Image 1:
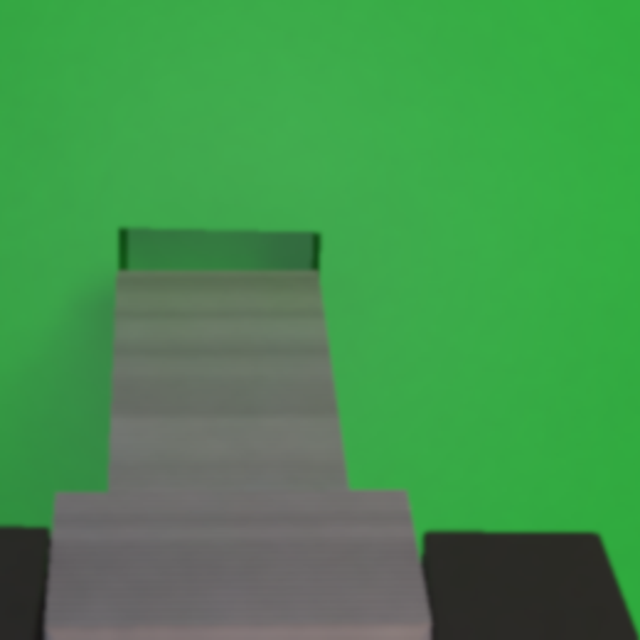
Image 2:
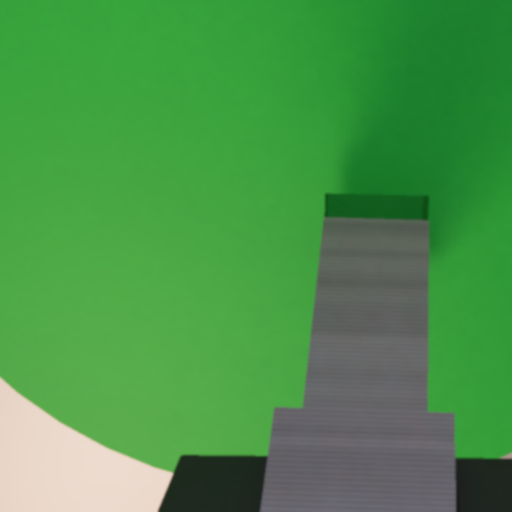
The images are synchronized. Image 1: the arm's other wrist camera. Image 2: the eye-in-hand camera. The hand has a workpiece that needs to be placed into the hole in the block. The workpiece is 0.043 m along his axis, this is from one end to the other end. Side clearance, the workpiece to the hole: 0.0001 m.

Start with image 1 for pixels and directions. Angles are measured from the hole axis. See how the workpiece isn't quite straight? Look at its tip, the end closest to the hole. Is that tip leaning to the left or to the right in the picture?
Left

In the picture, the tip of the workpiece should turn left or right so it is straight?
right

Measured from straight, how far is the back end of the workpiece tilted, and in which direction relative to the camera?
9°, toward the camera
